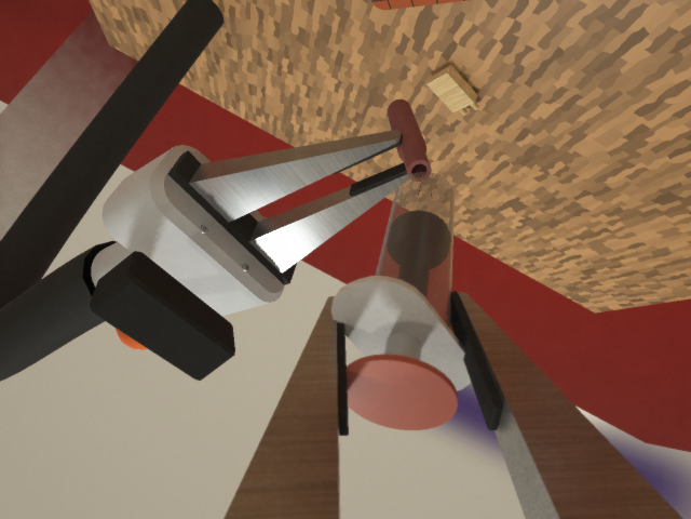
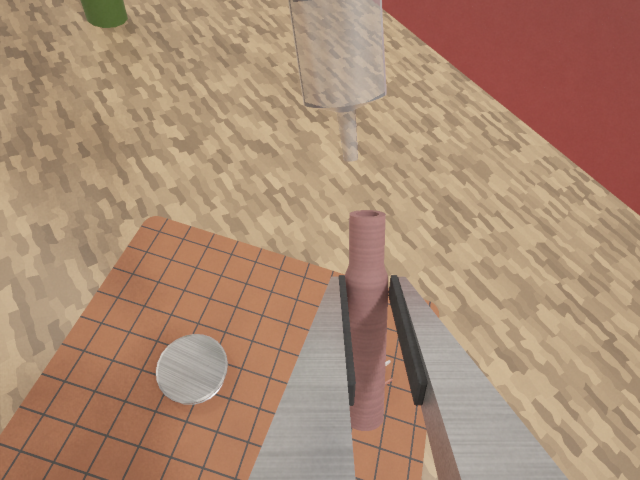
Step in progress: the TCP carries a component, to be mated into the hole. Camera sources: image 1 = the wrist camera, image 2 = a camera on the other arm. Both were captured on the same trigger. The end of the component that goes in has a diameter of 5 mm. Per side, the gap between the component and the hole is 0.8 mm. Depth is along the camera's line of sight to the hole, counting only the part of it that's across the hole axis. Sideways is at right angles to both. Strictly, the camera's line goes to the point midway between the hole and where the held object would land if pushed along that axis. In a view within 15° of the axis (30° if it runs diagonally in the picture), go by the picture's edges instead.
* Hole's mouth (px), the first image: [419, 171]
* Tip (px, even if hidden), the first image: [427, 176]
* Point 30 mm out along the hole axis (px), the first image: [432, 209]
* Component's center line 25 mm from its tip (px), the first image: [422, 211]
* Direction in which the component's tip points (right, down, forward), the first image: [0.21, -0.63, 0.75]
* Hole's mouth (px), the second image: [367, 213]
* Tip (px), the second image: [350, 159]
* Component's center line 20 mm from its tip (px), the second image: [343, 83]
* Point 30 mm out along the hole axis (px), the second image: [369, 100]
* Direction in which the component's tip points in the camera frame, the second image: [0.14, 0.87, 0.48]
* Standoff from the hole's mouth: 14.9 mm
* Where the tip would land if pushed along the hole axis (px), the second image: [350, 211]
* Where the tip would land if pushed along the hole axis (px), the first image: [421, 159]

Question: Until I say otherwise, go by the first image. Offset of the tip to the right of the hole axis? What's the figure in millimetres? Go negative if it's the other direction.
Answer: 2.3

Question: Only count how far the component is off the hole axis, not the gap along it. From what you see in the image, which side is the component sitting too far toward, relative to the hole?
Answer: The right

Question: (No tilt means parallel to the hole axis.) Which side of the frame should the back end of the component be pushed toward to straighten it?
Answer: Right

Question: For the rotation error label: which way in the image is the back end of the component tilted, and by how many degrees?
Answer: Left, 13°

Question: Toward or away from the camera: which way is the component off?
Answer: Toward the camera

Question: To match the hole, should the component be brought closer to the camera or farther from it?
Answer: Farther
